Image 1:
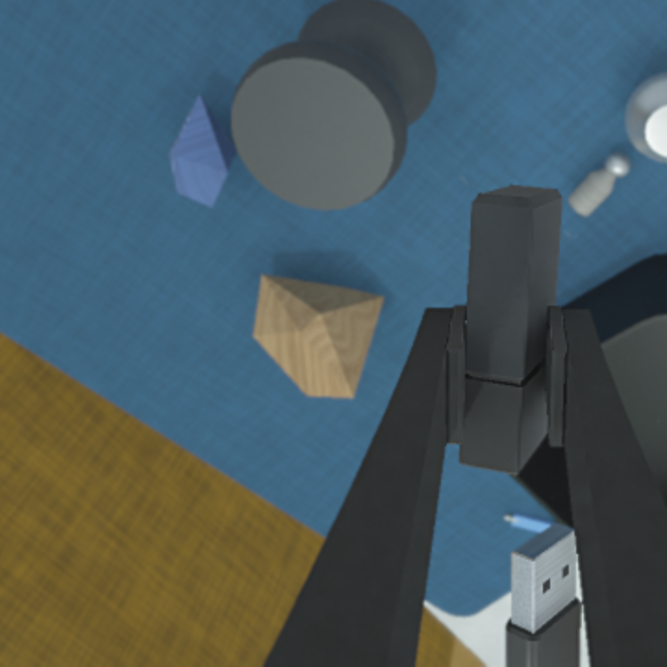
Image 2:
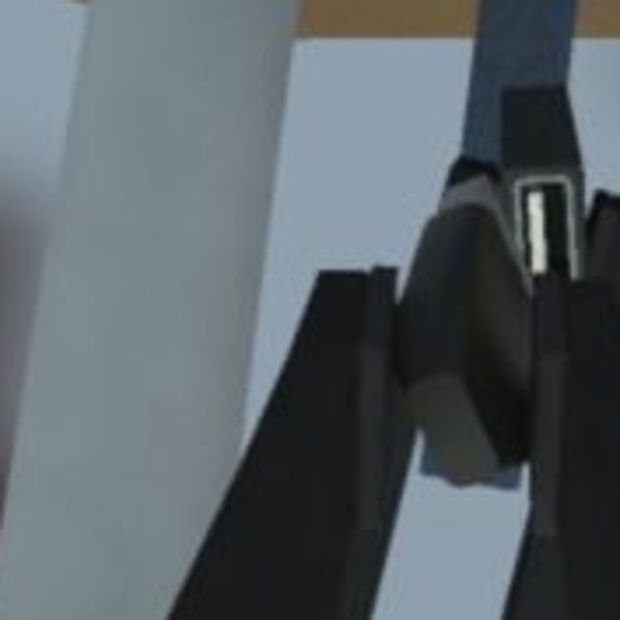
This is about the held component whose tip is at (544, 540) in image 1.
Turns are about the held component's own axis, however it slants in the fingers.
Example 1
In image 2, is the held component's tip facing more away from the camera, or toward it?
away

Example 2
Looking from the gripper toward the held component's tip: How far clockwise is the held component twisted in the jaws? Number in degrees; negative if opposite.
-26

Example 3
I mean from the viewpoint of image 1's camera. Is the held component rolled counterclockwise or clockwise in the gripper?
clockwise

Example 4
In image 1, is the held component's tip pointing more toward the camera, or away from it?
toward
